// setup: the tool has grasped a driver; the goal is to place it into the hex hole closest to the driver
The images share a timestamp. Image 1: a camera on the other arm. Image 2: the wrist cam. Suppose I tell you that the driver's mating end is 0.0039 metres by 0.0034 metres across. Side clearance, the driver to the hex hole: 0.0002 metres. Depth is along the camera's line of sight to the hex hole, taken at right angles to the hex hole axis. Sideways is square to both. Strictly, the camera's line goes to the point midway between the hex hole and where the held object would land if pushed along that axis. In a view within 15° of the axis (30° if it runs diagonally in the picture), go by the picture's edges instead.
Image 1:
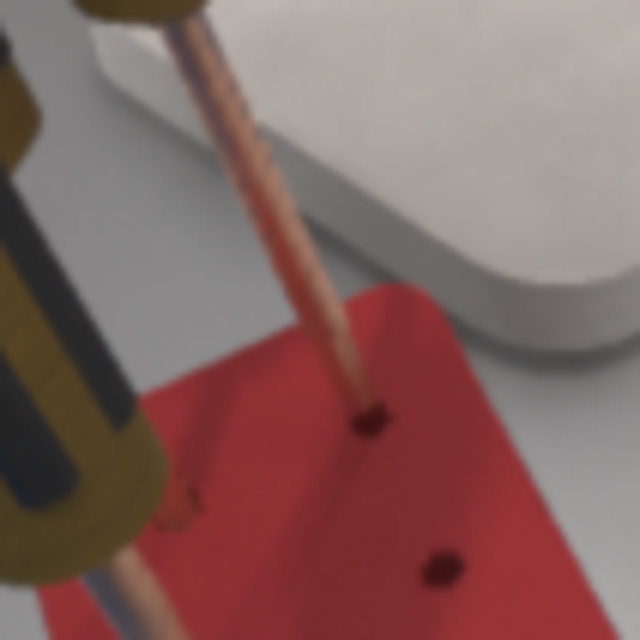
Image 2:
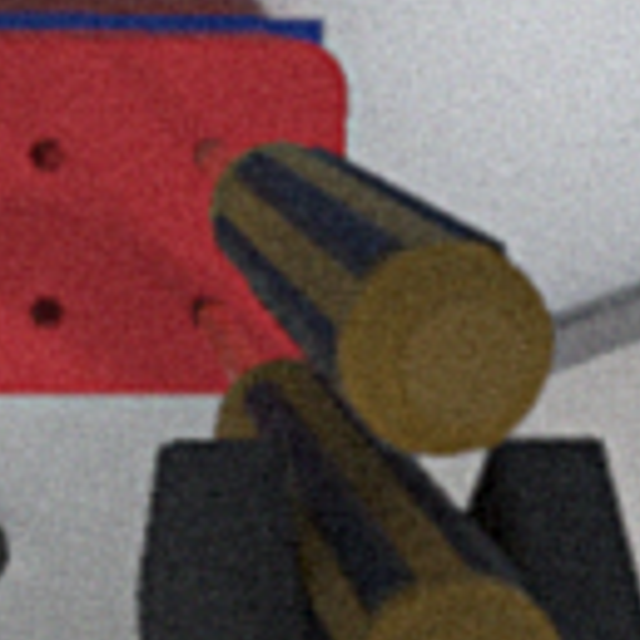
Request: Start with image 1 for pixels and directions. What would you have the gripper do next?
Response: It's lined up and straight, so slide it straight in.

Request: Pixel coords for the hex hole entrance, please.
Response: (369, 419)

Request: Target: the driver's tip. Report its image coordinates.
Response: (359, 400)

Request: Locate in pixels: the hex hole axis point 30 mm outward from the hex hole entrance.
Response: (262, 189)

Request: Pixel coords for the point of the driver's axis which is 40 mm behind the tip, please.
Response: (206, 73)

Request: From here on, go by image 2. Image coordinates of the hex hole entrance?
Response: (207, 312)

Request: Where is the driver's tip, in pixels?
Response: (210, 316)

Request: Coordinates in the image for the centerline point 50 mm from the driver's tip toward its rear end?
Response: (284, 425)

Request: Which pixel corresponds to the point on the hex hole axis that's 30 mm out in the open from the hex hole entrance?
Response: (246, 369)

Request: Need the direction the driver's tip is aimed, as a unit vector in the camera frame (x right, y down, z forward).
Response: [0.00, -0.22, 0.98]

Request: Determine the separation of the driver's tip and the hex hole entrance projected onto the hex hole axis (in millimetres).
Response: 2.8 mm

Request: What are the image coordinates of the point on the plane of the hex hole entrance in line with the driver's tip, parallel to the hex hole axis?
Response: (207, 311)

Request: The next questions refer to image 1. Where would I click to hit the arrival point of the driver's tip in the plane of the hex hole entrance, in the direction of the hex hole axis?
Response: (368, 419)
